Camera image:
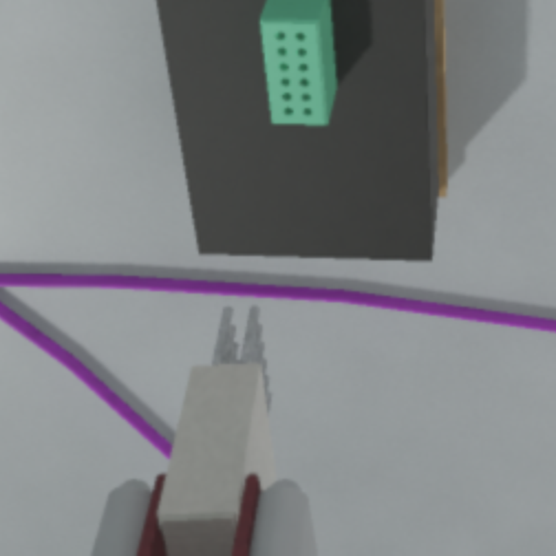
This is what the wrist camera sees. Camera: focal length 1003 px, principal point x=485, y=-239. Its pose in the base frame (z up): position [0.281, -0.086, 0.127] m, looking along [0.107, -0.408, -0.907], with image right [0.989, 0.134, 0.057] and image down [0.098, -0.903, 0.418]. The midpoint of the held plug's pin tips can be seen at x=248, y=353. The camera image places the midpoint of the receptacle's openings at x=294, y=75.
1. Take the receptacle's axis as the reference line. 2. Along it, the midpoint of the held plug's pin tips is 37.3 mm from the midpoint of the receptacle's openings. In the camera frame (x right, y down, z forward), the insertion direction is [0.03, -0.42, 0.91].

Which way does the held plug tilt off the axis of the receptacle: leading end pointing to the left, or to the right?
Left
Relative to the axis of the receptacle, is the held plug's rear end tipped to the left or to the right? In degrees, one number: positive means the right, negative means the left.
+4
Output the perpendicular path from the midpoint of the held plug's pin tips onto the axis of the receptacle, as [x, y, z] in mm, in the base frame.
[-3.3, 0.9, -0.3]
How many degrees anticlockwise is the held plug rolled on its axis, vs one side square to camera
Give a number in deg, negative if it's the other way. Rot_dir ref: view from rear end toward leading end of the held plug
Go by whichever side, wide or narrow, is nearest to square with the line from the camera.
+12
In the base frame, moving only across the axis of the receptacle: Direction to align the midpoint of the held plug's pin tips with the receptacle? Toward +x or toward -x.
-x
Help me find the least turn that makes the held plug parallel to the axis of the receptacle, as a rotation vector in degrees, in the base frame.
[1, -4, 0]
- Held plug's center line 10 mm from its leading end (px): x=228, y=460
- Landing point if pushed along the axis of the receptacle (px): x=318, y=83
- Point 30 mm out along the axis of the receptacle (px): x=234, y=277
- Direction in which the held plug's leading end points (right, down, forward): [-0.04, -0.42, 0.91]
